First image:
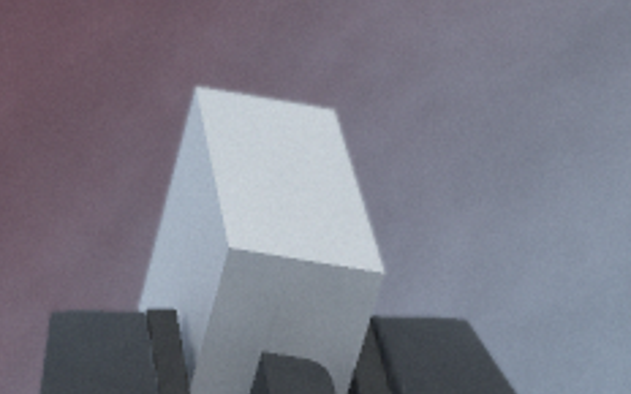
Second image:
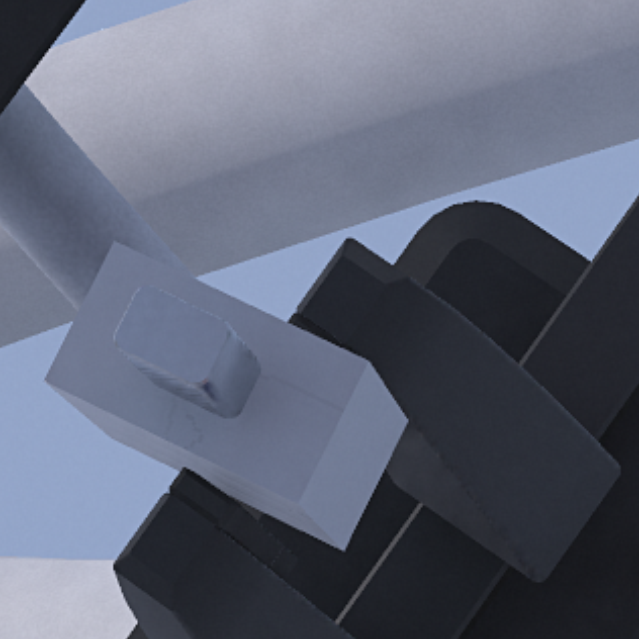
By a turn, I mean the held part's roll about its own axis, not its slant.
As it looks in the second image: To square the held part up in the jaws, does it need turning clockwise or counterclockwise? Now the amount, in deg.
Clockwise, 9.3°
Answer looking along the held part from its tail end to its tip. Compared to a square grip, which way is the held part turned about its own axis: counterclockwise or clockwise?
Clockwise
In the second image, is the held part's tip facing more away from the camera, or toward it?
Toward
